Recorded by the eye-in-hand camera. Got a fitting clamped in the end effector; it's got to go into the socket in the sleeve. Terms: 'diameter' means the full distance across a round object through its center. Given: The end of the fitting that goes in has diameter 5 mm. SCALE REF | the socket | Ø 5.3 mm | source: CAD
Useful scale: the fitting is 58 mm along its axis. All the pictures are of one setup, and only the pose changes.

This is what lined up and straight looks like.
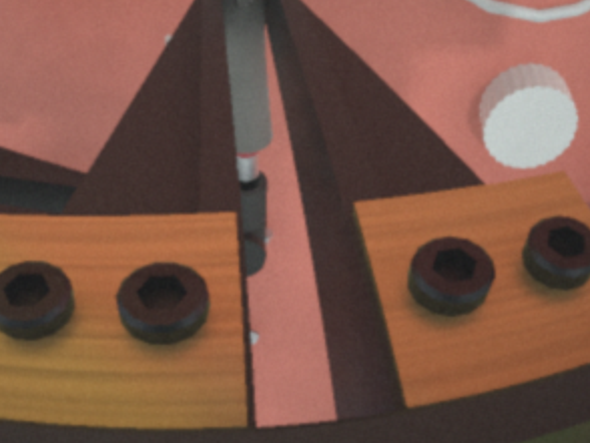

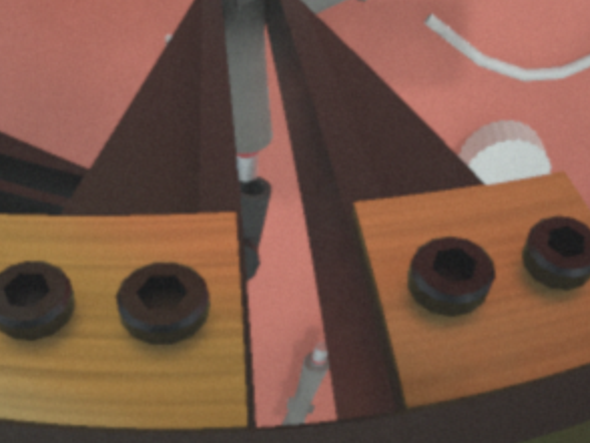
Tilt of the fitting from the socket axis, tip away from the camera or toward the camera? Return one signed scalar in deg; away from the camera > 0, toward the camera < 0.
+7
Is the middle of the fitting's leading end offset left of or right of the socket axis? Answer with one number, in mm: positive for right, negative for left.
-1.5
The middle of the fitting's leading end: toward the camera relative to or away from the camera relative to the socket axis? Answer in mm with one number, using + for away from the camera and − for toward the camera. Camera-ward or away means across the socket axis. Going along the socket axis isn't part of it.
-2.5
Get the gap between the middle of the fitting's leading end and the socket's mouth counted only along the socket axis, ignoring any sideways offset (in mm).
4.9 mm

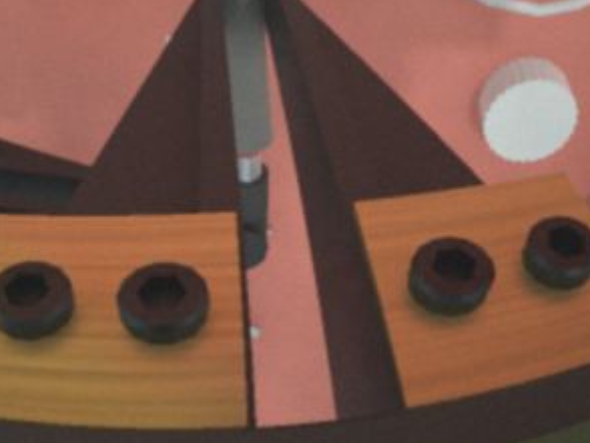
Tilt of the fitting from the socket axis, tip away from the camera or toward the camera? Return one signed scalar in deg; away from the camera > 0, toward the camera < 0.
0
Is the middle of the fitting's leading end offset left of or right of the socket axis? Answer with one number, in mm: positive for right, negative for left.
-0.1
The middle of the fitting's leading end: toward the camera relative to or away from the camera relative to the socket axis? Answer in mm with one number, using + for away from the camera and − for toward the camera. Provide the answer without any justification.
-1.7
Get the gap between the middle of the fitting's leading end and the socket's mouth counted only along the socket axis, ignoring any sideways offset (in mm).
1.4 mm
